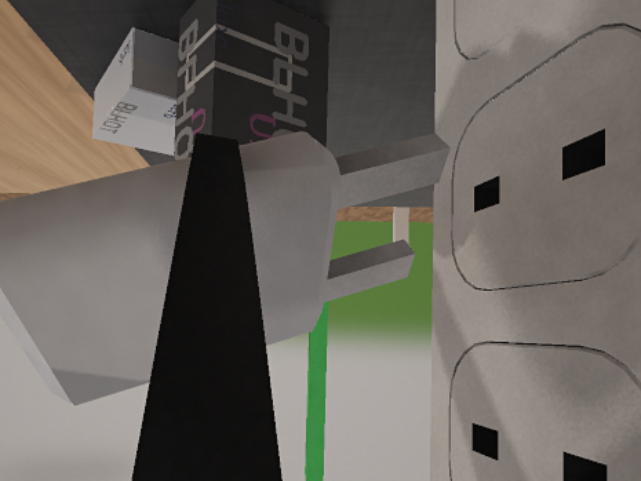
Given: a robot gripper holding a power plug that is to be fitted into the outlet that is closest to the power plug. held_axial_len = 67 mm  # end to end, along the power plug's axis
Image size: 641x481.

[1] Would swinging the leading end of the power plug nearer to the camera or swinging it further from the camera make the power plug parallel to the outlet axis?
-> Nearer
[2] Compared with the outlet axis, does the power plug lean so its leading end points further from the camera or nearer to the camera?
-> Further
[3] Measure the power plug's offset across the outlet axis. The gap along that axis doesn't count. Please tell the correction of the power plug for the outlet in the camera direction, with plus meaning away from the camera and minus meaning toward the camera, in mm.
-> -2.5 mm
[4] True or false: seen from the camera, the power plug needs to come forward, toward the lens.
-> True
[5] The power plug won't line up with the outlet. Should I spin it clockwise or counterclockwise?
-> Spin it 38° clockwise.
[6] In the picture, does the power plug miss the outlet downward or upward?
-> It misses downward in the picture.
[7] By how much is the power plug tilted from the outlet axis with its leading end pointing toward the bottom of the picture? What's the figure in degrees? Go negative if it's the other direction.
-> -17
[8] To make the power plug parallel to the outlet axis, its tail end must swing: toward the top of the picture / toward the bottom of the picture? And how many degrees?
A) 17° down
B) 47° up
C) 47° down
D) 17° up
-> D
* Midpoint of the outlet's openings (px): (528, 177)
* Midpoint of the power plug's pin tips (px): (422, 212)
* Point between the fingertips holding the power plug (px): (193, 265)
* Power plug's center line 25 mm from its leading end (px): (285, 250)
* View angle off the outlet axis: 53°
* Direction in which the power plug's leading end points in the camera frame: [0.94, -0.28, 0.19]
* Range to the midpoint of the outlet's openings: 9.8 cm
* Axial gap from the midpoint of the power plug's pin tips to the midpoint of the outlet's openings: 16.4 mm
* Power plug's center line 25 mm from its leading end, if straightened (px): (278, 201)
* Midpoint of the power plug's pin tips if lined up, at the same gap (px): (437, 169)
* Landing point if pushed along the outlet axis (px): (509, 219)
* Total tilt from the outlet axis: 19°
